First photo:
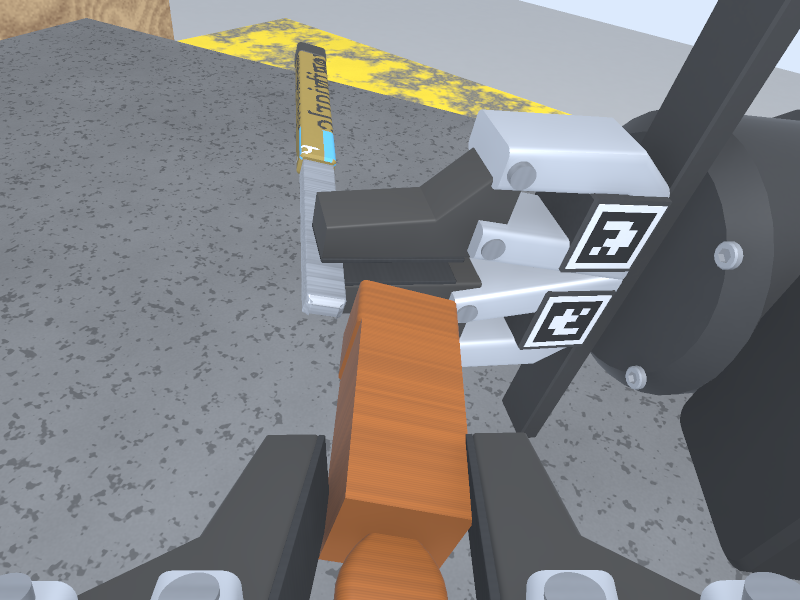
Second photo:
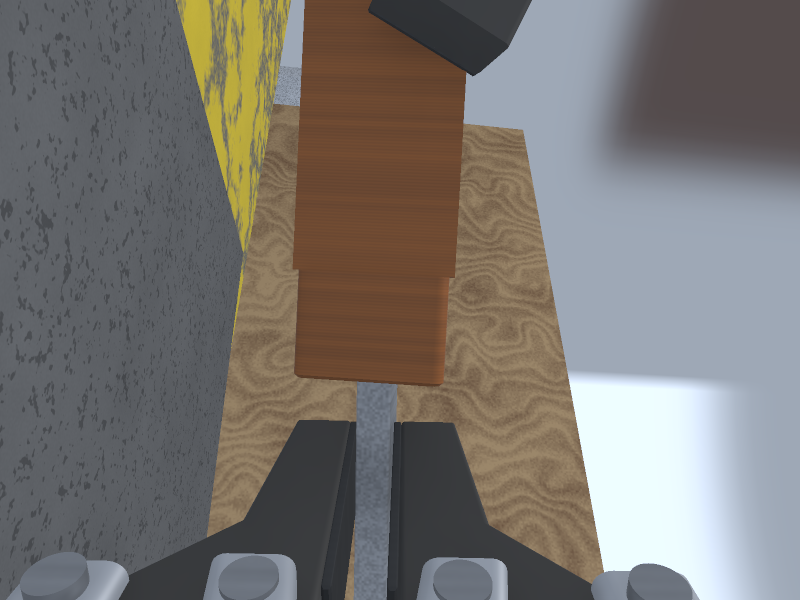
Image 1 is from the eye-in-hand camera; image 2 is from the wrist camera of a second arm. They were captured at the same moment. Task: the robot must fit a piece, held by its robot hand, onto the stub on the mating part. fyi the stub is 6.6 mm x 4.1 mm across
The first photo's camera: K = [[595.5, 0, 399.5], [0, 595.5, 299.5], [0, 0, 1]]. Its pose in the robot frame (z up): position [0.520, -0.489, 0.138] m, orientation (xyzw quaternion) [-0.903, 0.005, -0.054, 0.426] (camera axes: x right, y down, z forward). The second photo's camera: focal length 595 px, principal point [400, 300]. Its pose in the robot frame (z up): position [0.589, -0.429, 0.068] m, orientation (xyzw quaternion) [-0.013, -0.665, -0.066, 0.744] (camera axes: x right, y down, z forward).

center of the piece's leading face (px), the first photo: [398, 319]
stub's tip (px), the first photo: [324, 310]
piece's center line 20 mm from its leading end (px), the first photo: [396, 415]
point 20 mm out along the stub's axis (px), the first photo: [330, 411]
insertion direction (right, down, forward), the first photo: [-0.13, -0.68, 0.72]
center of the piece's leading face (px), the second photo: [377, 369]
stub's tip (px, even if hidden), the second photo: [378, 349]
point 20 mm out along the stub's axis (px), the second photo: [382, 182]
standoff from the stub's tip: 1 mm
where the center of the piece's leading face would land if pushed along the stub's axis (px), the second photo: [377, 382]
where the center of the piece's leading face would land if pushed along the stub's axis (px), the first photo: [397, 313]
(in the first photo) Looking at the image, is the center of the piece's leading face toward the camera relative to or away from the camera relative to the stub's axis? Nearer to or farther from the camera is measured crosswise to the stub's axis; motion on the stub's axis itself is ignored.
away
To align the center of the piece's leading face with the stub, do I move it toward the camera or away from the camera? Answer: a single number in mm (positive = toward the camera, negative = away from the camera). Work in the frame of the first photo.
3
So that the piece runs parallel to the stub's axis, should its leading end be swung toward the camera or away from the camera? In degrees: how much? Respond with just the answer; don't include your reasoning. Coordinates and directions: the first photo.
4° toward
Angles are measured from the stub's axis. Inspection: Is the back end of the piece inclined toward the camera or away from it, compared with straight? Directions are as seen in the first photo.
The back end is inclined 4° toward the camera.
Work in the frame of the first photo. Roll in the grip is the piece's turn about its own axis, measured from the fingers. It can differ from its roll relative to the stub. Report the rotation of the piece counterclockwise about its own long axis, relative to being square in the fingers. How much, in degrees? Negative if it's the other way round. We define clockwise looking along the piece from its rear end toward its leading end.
-19
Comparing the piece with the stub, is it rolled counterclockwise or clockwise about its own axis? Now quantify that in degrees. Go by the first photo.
2° counterclockwise
